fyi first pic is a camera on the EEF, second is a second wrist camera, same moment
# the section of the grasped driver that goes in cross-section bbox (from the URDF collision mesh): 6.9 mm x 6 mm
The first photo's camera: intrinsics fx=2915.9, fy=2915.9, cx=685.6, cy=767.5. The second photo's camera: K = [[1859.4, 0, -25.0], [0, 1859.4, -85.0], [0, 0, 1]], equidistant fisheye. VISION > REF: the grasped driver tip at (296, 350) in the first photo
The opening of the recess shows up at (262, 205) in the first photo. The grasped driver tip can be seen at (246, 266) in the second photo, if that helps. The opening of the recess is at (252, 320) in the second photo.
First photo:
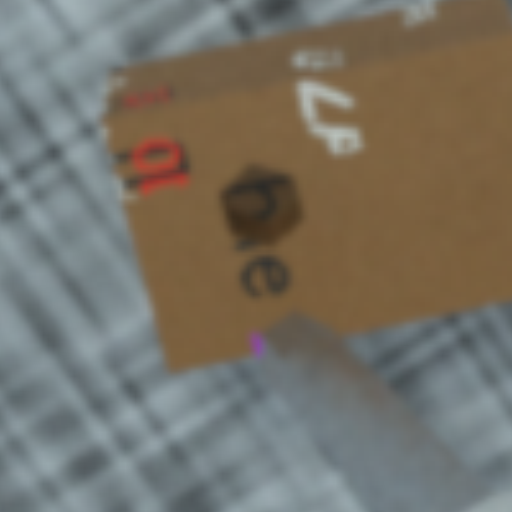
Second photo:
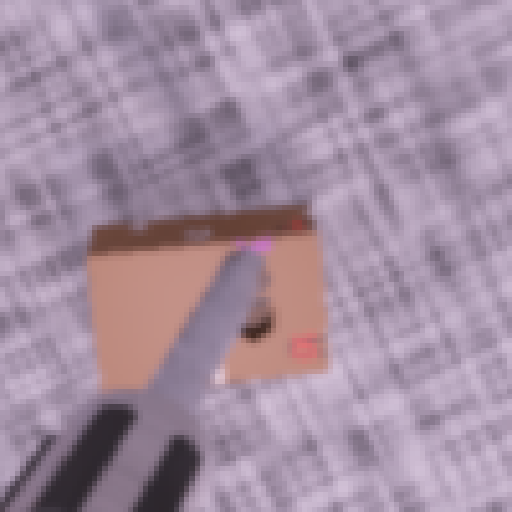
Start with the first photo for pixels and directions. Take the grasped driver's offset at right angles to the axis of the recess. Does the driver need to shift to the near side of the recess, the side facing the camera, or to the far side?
near
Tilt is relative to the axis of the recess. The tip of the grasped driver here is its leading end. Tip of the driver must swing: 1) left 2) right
2
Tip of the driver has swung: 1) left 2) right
1
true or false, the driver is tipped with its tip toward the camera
false
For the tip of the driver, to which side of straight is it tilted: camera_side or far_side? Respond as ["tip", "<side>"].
["tip", "far_side"]
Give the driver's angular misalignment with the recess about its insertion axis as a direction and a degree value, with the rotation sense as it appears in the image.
clockwise 10 deg
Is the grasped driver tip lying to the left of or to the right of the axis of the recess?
Right
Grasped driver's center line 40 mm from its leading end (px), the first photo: (413, 480)
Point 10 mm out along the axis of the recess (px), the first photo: (263, 238)
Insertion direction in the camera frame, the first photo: [-0.14, -0.43, 0.89]
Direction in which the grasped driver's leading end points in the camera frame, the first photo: [-0.33, -0.36, 0.88]
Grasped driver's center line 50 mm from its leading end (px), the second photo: (177, 390)
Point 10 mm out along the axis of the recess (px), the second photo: (254, 339)
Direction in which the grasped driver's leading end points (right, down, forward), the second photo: [0.30, -0.12, 0.95]
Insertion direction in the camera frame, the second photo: [0.11, -0.07, 0.99]
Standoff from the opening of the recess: 7.4 mm
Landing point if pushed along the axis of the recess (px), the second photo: (245, 253)
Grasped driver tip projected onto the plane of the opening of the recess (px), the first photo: (294, 323)
